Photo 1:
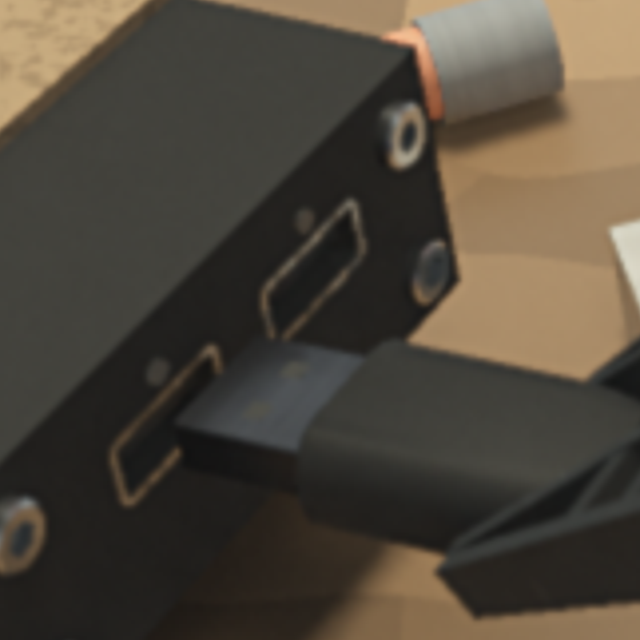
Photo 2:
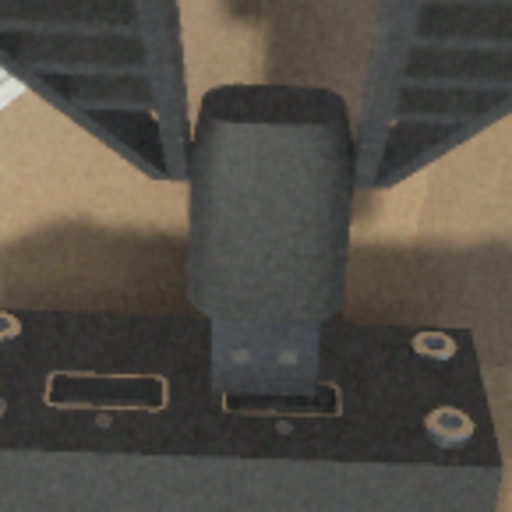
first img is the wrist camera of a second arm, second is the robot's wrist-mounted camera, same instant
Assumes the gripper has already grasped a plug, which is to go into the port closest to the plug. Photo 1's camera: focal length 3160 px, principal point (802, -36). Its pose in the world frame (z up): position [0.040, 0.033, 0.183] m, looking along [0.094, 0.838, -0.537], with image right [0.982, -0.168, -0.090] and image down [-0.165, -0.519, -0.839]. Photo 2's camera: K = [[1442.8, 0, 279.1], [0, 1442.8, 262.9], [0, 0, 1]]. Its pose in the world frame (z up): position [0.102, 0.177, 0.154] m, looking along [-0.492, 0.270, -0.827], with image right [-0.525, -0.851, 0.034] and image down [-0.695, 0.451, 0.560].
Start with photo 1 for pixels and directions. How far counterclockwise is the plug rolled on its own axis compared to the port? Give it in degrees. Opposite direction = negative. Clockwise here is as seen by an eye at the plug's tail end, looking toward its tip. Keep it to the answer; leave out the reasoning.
-3
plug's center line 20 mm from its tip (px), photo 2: (268, 235)
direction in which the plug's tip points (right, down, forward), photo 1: [-0.91, -0.14, 0.40]
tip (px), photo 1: (219, 399)
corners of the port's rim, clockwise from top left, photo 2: (226, 381), (335, 386), (338, 415), (226, 410)
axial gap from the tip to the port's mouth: 3.4 mm
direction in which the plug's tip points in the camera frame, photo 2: [-0.04, 0.82, 0.57]
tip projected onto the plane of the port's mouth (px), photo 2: (261, 406)
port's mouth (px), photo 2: (281, 398)
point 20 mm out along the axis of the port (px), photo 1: (385, 487)
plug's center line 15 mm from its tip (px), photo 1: (385, 437)
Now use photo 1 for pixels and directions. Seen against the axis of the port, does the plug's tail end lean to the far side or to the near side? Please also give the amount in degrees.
1 deg to the far side
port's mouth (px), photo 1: (169, 424)
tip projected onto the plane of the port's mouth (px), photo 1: (184, 389)
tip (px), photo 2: (263, 383)
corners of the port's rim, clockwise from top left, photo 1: (211, 349), (223, 399), (127, 502), (113, 450)
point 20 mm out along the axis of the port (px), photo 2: (296, 253)
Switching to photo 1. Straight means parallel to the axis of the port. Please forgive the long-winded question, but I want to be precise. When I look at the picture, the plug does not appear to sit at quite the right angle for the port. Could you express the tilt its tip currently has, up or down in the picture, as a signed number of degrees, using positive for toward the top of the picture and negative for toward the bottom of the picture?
-2°
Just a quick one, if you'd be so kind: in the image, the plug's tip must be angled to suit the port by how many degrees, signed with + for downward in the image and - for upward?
-2°
